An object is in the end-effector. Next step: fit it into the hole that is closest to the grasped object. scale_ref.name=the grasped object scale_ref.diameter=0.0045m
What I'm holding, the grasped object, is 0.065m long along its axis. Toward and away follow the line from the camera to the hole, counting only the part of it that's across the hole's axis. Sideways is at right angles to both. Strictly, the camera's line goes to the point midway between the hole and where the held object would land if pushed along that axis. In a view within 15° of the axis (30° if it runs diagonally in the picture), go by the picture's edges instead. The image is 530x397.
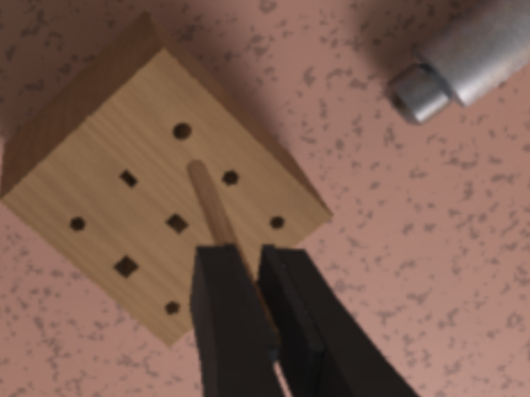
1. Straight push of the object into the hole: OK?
Yes. It's lined up and straight, so slide it straight in.
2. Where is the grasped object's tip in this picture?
[196, 168]
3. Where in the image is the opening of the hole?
[182, 131]
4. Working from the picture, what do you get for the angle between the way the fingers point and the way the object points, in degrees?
1°
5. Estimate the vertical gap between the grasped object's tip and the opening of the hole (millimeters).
23.4 mm
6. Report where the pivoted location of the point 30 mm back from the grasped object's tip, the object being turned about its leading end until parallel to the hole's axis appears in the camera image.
[221, 231]
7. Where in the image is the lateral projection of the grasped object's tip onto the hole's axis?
[197, 169]
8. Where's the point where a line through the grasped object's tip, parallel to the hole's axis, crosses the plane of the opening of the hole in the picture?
[180, 130]
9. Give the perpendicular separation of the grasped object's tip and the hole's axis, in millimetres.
0.6 mm
